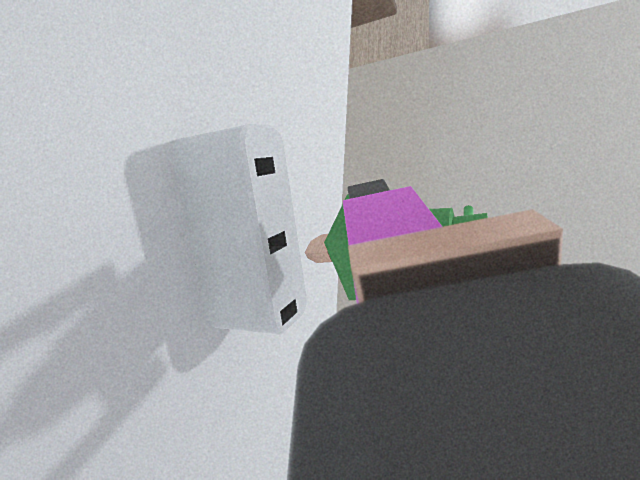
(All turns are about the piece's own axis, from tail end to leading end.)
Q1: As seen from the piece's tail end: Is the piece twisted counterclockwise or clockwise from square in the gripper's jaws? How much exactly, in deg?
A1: Counterclockwise, 10°
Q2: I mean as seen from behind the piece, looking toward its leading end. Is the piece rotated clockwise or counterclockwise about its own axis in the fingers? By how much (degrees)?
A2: Counterclockwise, 10°
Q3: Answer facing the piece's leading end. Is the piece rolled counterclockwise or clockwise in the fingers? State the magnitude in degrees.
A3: Clockwise, 10°
